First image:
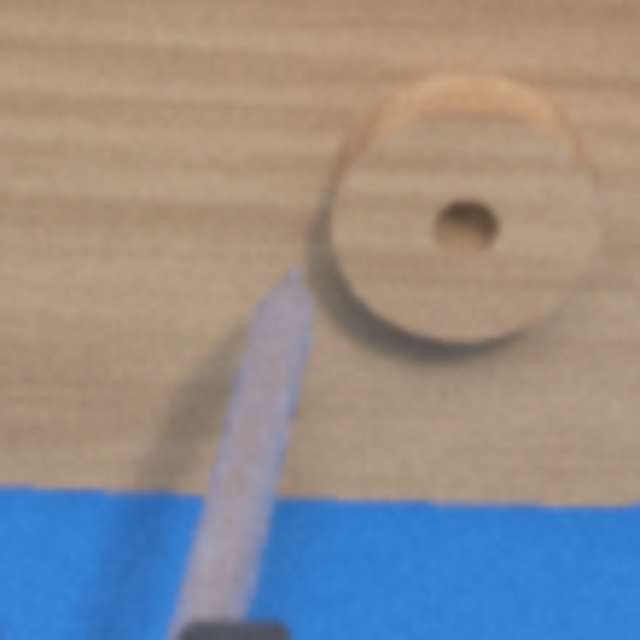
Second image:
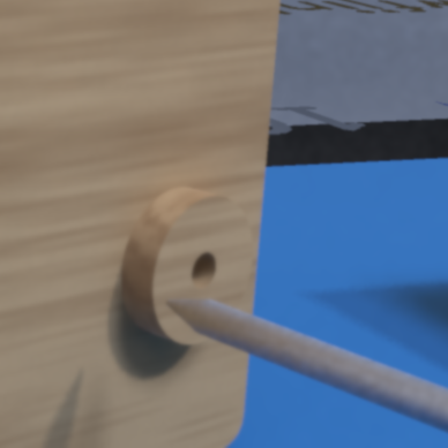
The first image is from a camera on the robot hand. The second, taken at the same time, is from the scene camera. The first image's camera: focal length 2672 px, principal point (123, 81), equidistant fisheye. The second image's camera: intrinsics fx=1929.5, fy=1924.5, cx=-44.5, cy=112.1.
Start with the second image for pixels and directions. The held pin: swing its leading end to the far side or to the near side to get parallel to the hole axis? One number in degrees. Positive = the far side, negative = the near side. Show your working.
Leading end at (167, 302)
30 mm back along its center line: (384, 386)
If it were straight, that would be at (405, 381)
The difference has a component of 16.4 px to the near side
At about 5.59 px/mm, that's 16.4 / 5.59 = 2.9 mm
Its rear end leans asin(2.9 / 30) = 6° that way, so its leading end points to the far side
Final answer: -6
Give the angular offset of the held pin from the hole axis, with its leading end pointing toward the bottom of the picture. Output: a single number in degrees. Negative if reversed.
-2
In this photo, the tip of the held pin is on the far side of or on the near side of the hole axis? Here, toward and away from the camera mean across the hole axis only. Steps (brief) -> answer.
The second image: leading end at (167, 302), hole at (204, 270)
The first image: leading end at (296, 268), hole at (466, 228)
Let g be the gap along the axis, d the offset away from the second image's camera, and s the offset downward in the second image
s ≈ 4.5 mm
In the second image it looks -2.7 mm out along the axis: 0.8 g + 0.6 d - 0.01 s = -2.7
In the first image it looks -10.7 mm across the axis (right is positive): 0.9 d - 0.45 s = -10.7
Solving: g = 3.9 mm, d = -9.6 mm
Final answer: Near side
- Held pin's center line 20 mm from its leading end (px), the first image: (250, 456)
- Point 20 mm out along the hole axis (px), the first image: (476, 410)
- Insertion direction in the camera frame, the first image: [0.08, -0.47, 0.88]
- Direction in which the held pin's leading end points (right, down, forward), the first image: [0.18, -0.47, 0.87]
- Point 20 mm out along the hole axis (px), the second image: (351, 316)
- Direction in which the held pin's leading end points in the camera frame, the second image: [-0.60, -0.19, 0.78]
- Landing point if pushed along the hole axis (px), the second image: (139, 292)
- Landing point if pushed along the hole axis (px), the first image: (297, 234)
